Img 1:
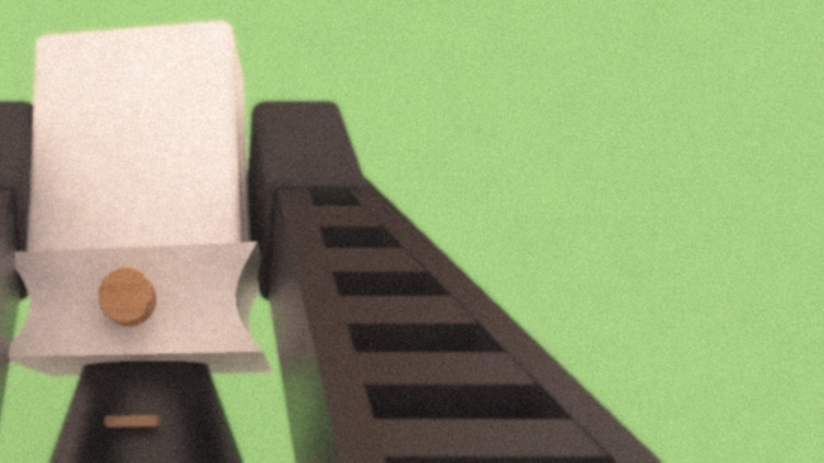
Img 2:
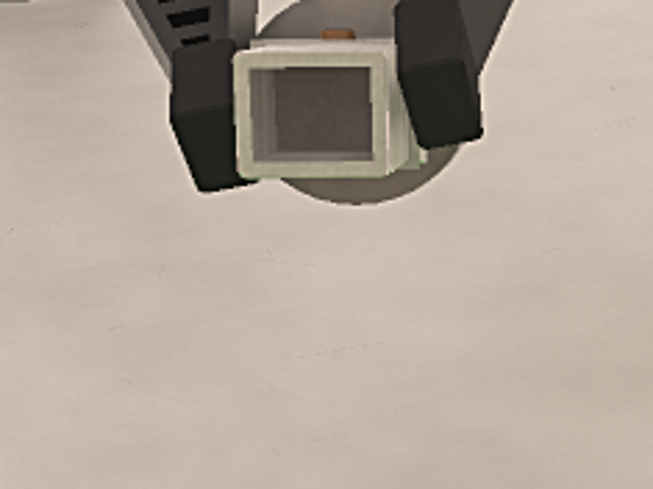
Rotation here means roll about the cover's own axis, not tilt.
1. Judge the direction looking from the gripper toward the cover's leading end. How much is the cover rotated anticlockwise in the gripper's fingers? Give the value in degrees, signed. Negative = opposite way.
10
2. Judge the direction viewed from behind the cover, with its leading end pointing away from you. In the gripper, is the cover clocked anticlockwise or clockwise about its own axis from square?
anticlockwise
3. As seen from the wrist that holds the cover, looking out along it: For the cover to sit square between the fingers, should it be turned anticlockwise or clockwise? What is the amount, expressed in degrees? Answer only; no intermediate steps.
10 degrees clockwise
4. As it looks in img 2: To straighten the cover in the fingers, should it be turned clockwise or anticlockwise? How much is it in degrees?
10 degrees anticlockwise
